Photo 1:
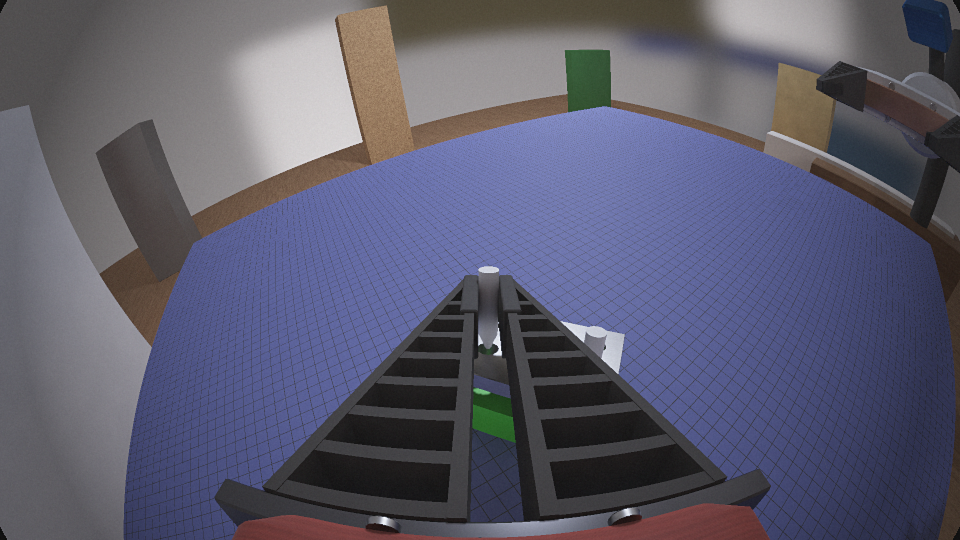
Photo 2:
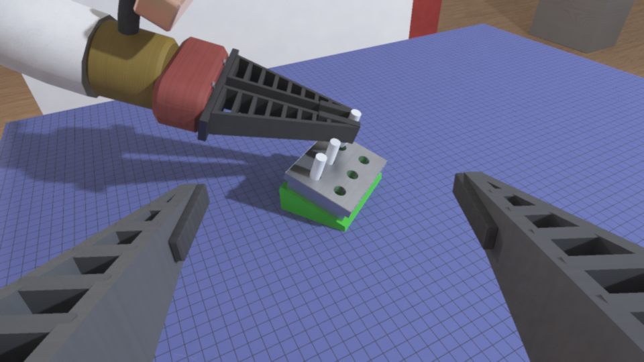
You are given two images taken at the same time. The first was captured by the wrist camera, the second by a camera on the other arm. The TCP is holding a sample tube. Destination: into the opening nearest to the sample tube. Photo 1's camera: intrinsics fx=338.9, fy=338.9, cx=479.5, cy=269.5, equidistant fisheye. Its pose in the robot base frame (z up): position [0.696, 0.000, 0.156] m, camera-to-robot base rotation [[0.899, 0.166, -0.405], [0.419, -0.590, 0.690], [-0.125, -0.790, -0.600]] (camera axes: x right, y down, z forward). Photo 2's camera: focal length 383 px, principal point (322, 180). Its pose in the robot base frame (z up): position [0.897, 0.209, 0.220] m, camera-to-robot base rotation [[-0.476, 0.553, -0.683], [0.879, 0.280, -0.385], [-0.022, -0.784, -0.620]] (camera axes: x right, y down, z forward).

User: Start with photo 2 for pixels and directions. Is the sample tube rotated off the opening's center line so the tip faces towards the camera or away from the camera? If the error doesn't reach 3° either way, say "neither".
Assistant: neither

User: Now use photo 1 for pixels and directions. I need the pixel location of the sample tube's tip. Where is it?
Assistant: (487, 347)

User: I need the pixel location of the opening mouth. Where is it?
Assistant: (487, 348)

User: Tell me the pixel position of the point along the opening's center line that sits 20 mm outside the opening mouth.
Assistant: (488, 310)

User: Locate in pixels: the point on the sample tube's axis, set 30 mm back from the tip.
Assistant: (488, 287)

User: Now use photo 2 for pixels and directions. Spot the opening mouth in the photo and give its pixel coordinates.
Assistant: (340, 146)

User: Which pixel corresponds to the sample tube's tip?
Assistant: (341, 146)

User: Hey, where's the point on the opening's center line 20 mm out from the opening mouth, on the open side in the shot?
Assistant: (347, 129)

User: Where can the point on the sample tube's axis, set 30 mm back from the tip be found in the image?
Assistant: (352, 120)

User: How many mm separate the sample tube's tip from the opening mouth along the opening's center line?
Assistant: 0 mm

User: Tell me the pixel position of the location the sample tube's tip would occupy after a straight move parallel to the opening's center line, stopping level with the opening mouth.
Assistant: (341, 146)

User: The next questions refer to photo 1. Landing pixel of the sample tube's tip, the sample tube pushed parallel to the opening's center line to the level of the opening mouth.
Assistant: (487, 348)
